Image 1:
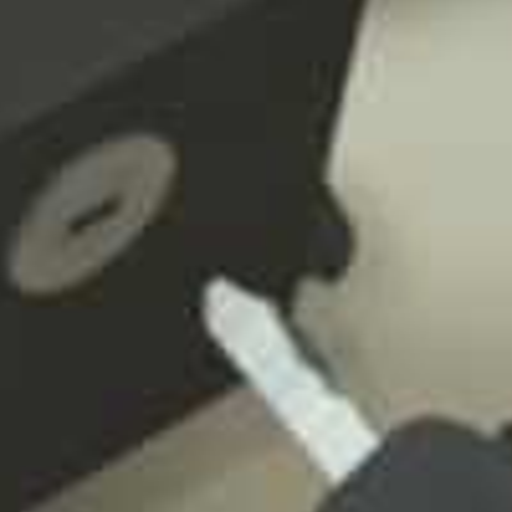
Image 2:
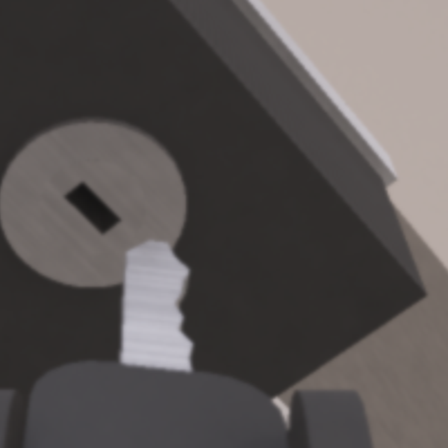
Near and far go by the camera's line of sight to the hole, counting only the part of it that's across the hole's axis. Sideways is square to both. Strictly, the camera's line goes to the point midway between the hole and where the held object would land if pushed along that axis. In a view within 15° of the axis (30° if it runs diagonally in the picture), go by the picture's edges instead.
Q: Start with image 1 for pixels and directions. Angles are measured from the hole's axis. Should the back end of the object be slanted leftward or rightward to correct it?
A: It should be slanted rightward.
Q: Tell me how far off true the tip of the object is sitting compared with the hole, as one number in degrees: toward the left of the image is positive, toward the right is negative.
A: -4°
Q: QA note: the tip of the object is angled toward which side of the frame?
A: Right
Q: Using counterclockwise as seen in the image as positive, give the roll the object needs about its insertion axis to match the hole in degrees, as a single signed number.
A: -42
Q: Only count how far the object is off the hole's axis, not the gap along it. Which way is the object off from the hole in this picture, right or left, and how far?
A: Right, 4.4 mm
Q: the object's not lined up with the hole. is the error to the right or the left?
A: to the right
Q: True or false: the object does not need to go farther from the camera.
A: False
